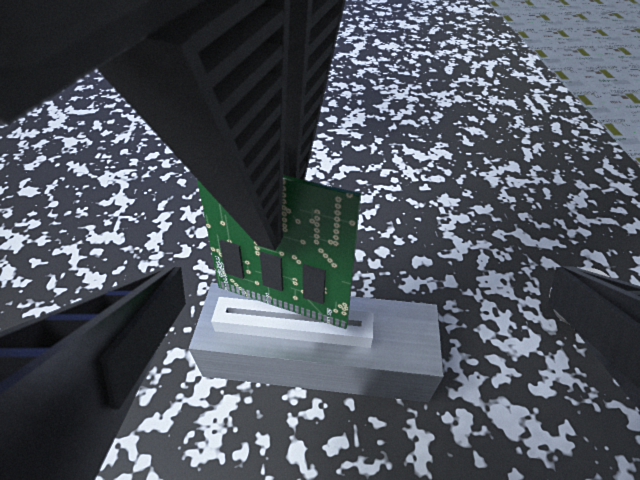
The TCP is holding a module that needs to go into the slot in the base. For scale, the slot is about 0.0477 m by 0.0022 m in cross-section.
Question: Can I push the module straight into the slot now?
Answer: No. Swing the module's top 8° toward the camera, pivoting on its leading end. Roll it 15° counterclockwise, as seen from its top. Shift the module 4.0 mm right and 0.8 mm toward the camera. Then push it straight in.
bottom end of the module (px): (280, 306)
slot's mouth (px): (293, 316)
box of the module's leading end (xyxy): [219, 285, 346, 329]
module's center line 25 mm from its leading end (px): (277, 251)
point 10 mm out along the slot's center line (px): (291, 301)
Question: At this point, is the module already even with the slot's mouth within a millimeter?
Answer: no
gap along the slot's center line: 6.4 mm
